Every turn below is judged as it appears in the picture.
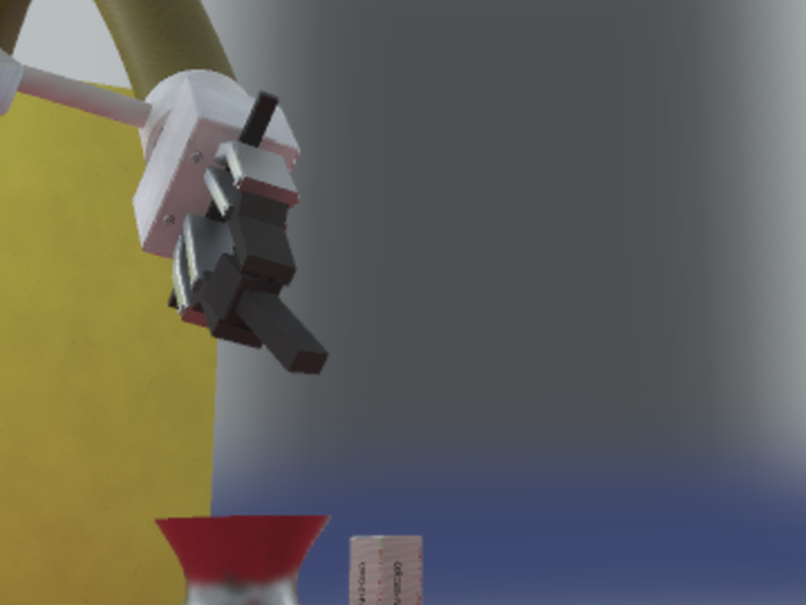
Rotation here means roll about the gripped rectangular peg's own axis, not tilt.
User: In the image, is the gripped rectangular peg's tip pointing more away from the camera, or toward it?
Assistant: Toward
